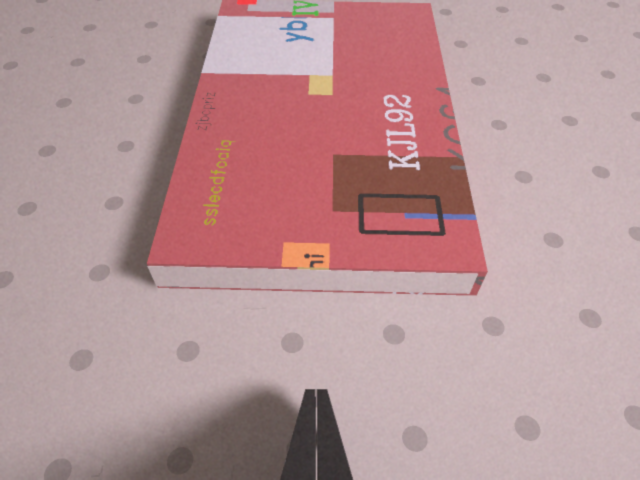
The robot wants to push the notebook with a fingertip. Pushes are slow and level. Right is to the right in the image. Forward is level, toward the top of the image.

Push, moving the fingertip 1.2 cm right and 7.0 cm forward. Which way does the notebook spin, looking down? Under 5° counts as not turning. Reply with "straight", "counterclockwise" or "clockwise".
counterclockwise
